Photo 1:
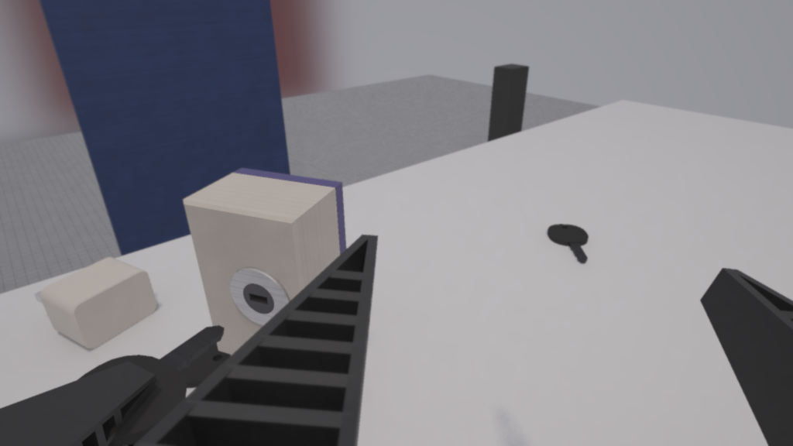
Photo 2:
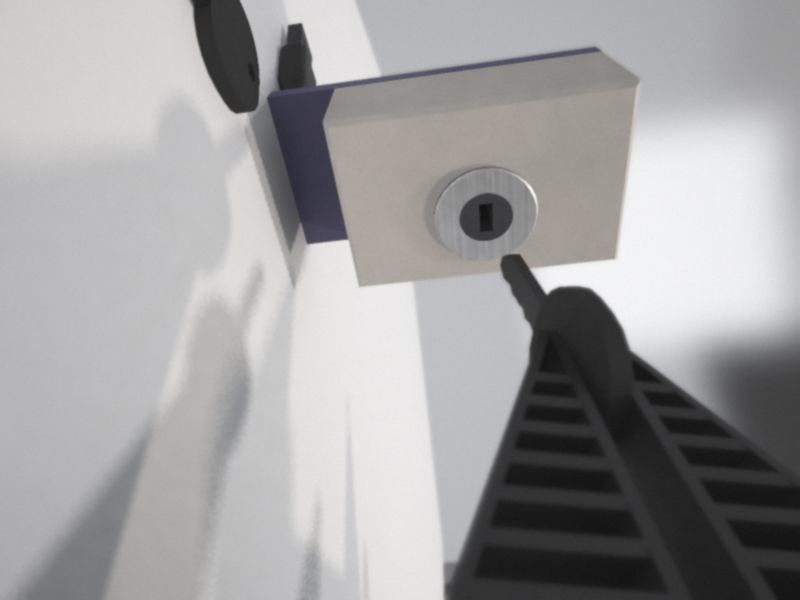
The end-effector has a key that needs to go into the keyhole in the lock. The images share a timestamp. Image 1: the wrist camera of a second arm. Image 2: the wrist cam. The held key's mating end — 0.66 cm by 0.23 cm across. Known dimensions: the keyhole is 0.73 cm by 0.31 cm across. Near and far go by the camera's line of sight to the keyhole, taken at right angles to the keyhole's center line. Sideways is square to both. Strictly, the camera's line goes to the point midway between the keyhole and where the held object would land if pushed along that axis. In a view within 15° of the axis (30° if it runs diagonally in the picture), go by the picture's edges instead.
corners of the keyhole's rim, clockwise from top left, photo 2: [478, 204], [492, 202], [493, 230], [480, 232]
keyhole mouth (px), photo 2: [486, 217]
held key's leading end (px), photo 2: [506, 260]
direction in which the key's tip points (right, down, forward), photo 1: [0.35, -0.29, 0.89]
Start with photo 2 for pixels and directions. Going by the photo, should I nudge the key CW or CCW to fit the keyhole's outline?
Nudge it 12.9° CCW.
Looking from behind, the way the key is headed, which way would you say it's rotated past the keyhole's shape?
Clockwise.
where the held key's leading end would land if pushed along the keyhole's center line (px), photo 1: [258, 295]
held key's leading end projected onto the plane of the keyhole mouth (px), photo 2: [493, 217]
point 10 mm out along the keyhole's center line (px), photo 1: [240, 316]
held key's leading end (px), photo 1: [221, 329]
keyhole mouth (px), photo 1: [258, 298]
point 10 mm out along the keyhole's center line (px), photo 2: [492, 239]
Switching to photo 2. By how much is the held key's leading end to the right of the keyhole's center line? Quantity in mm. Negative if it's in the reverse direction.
2
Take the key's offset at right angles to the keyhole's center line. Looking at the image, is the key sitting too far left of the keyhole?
No
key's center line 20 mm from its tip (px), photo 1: [170, 366]
